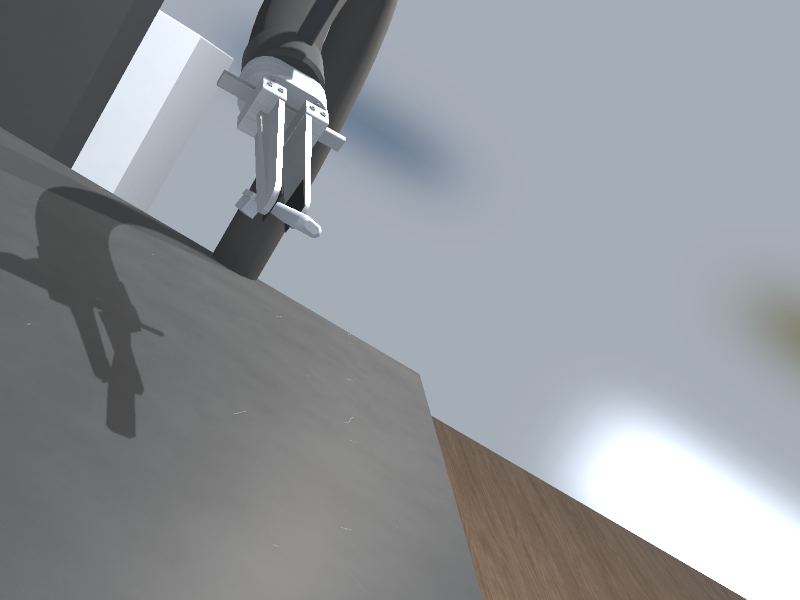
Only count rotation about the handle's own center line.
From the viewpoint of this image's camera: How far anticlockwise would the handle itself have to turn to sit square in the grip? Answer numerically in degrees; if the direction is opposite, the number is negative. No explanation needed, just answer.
14.5
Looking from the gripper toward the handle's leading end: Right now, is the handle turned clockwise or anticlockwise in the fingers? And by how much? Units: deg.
14.5° anticlockwise
